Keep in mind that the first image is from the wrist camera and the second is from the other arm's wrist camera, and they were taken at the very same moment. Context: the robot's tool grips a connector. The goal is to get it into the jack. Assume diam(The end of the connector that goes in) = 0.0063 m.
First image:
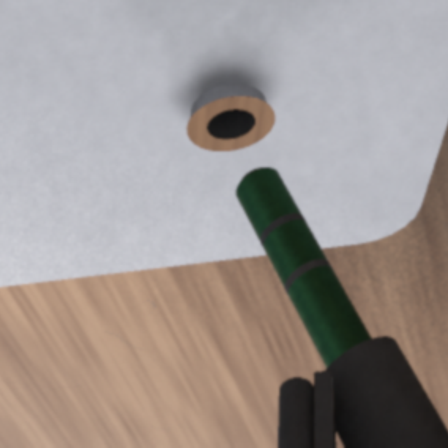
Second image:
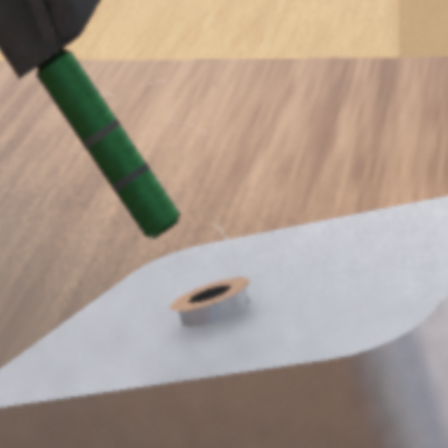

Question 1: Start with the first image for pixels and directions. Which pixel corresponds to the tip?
(254, 179)
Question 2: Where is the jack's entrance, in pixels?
(231, 124)
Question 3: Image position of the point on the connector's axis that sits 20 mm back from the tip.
(319, 299)
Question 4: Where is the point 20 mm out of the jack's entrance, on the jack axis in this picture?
(250, 246)
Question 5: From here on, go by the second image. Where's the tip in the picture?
(166, 230)
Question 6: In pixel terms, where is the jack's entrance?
(209, 294)
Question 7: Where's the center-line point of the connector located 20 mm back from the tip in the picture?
(89, 116)
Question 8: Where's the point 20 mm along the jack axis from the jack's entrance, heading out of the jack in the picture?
(166, 169)
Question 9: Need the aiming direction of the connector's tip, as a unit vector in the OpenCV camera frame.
[0.56, 0.80, 0.22]
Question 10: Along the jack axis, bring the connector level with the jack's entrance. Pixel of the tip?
(192, 303)
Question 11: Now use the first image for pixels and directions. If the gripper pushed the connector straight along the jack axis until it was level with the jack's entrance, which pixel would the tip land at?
(243, 109)
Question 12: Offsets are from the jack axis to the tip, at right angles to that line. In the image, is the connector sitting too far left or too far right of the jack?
Right
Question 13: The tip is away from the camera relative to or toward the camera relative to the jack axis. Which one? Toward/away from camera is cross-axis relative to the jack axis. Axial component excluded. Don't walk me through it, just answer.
toward
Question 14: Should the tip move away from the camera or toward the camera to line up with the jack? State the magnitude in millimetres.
away, 3 mm
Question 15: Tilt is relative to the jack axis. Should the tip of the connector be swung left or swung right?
It should be swung right.
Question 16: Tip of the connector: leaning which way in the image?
Left
